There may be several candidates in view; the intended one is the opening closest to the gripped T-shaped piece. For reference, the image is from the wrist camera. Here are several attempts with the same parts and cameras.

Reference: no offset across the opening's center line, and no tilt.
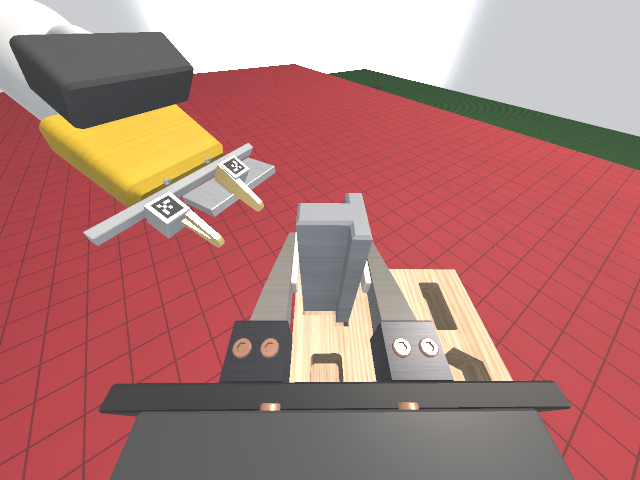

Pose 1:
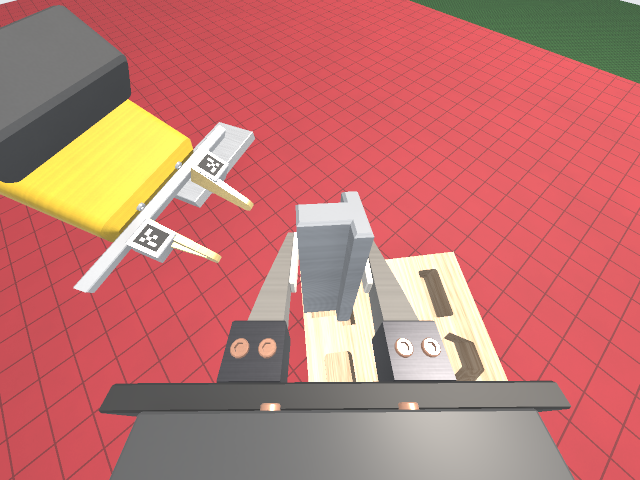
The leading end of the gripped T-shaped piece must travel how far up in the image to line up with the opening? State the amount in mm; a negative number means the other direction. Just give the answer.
0.2
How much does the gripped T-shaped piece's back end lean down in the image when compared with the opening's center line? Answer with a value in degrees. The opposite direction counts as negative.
-17
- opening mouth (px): (331, 304)

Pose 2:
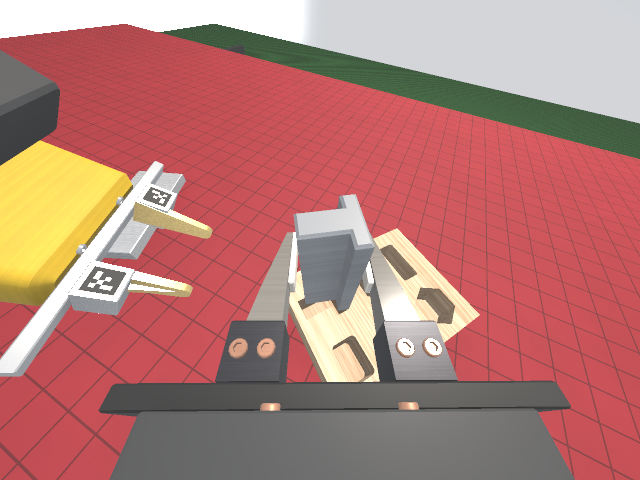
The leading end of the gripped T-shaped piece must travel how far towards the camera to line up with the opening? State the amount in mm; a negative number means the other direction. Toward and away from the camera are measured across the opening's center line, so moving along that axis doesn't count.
2.3
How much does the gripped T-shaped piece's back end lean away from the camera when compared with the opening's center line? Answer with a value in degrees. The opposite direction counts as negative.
-4
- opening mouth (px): (320, 301)

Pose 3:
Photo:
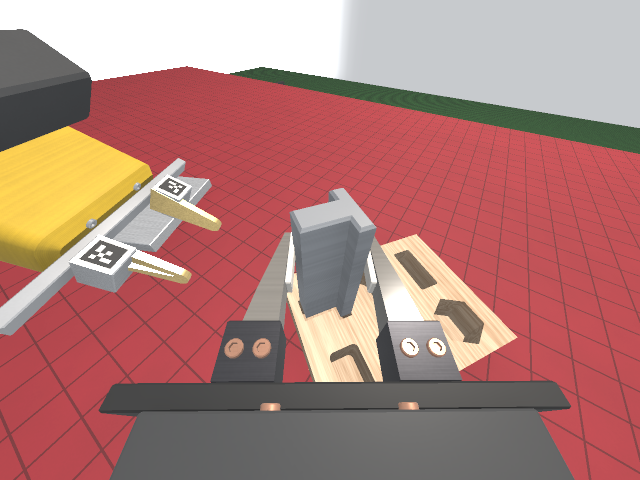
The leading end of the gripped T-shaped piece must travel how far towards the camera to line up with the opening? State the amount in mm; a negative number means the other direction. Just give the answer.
0.3
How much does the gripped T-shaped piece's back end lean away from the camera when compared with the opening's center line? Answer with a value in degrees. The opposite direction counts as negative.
0
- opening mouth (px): (322, 302)
